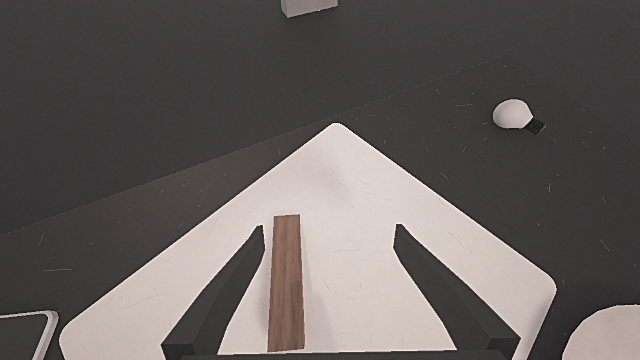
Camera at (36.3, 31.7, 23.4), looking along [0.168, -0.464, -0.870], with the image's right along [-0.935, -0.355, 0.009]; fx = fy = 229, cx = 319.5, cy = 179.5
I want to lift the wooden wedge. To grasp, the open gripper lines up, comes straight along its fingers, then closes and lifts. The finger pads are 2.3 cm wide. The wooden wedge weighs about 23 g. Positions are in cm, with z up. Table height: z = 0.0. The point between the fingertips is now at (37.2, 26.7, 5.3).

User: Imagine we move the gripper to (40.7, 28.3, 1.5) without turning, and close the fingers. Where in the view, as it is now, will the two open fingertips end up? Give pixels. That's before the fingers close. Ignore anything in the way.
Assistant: (230, 251) and (342, 249)

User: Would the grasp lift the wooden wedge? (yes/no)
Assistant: yes
